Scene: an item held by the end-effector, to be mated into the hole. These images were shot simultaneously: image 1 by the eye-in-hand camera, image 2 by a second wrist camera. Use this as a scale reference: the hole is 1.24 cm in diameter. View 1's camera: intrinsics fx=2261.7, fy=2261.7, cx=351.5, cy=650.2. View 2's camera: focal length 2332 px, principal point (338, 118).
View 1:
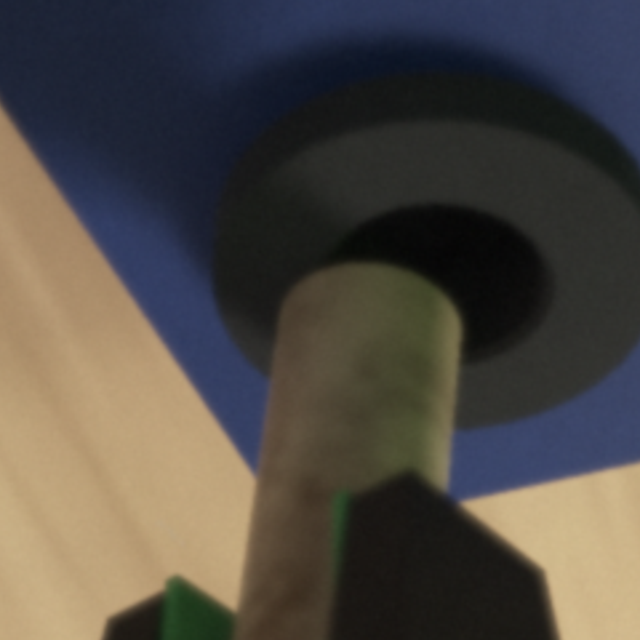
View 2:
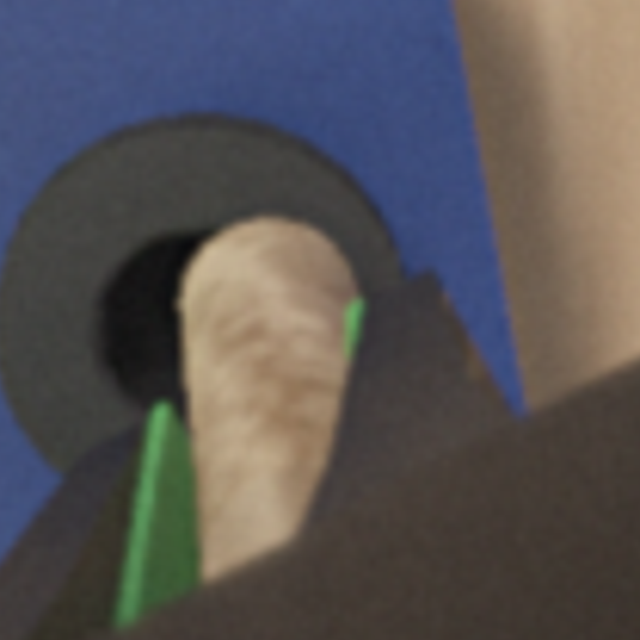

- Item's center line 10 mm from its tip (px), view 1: (354, 463)
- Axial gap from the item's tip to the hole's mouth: 0 mm
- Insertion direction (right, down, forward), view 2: [-0.03, -0.26, 0.97]
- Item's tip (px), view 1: (370, 327)
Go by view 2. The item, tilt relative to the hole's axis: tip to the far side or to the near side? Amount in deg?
Near side, 1°
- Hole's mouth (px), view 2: (201, 333)
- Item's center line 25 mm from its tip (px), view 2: (302, 485)
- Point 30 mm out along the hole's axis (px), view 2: (184, 555)
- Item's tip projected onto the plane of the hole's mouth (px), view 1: (370, 321)
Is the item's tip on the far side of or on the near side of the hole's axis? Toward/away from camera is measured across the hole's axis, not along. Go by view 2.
Near side
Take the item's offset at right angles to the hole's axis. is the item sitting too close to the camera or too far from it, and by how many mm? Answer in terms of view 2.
too close to the camera, 2 mm
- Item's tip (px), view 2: (269, 303)
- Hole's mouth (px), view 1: (435, 289)
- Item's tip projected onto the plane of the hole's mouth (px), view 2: (269, 300)
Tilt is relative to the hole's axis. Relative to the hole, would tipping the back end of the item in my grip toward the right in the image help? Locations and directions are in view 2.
No
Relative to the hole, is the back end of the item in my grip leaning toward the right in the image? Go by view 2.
Yes
